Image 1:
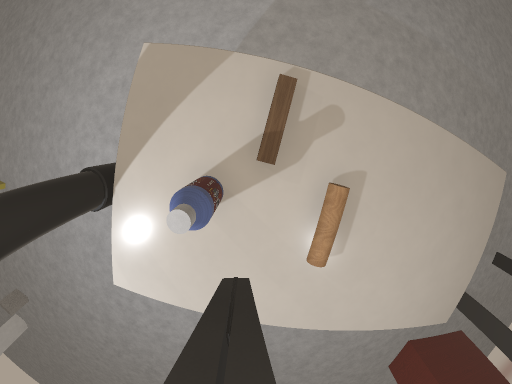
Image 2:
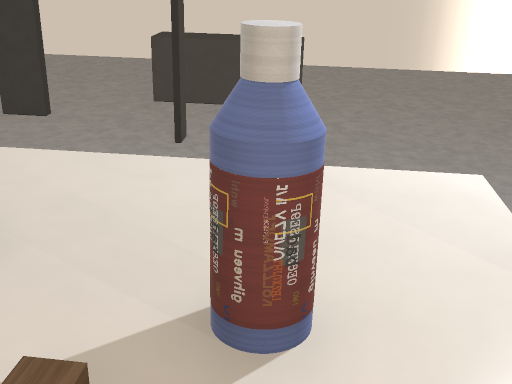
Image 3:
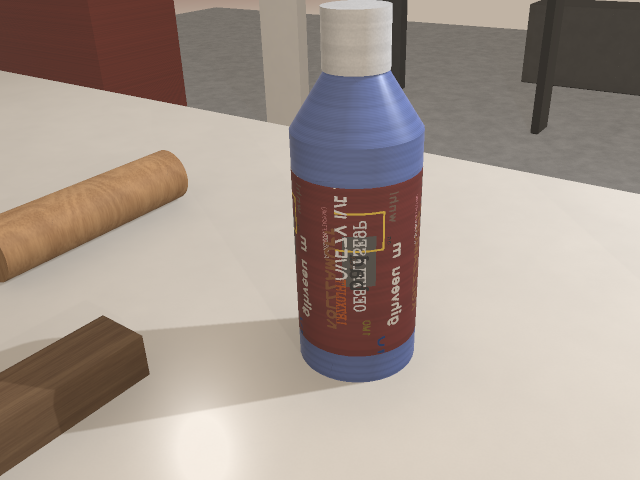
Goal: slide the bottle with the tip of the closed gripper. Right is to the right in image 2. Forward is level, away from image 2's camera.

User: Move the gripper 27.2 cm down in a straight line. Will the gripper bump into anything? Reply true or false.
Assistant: true
